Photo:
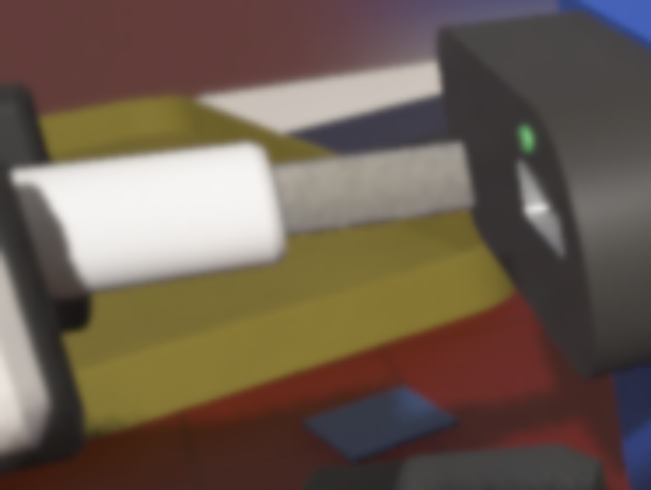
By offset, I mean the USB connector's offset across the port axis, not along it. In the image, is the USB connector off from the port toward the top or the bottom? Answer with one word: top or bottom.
top
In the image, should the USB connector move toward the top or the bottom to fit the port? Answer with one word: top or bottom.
bottom
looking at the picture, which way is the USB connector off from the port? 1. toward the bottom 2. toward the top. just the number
2
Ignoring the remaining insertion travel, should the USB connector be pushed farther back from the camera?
Yes.
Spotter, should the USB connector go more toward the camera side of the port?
No
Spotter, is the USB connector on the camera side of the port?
Yes
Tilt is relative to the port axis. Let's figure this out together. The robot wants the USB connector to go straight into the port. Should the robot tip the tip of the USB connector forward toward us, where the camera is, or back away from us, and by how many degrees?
Forward toward us, 5 degrees.
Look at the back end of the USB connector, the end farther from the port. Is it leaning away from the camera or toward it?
Toward it
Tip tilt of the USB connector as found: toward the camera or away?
As found, the tip is tilted 5° away from the camera.
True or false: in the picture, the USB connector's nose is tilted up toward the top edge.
False
